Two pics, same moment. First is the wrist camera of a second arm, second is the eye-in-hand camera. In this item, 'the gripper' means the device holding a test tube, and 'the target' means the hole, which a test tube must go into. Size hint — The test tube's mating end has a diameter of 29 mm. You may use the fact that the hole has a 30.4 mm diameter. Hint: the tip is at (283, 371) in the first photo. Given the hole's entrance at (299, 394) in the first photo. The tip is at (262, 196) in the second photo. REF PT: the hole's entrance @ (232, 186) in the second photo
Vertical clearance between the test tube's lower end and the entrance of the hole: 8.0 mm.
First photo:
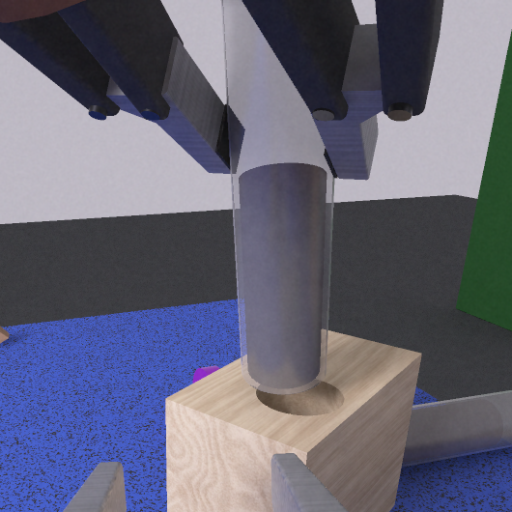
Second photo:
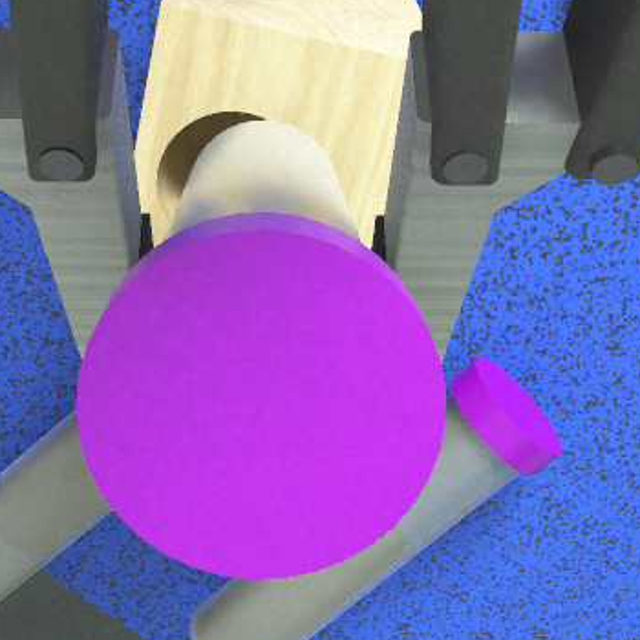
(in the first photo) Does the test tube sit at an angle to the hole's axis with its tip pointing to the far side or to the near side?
far side
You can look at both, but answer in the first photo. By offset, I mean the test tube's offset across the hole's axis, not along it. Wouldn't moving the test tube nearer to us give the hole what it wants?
Yes
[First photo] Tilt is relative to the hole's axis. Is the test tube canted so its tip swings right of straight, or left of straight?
Right
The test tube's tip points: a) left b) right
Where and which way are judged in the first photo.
b
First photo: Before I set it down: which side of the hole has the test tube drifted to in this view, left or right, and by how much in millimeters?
Left, 6.1 millimeters
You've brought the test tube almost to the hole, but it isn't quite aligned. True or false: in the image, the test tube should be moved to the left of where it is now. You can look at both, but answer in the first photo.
False
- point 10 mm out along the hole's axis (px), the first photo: (302, 368)
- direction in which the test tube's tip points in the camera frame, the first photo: [0.10, 0.82, 0.56]
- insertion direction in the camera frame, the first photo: [0.00, 0.91, 0.42]
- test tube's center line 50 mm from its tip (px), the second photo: (262, 250)
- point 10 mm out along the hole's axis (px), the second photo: (230, 204)
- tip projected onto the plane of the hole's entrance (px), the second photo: (263, 181)
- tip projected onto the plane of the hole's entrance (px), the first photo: (281, 392)
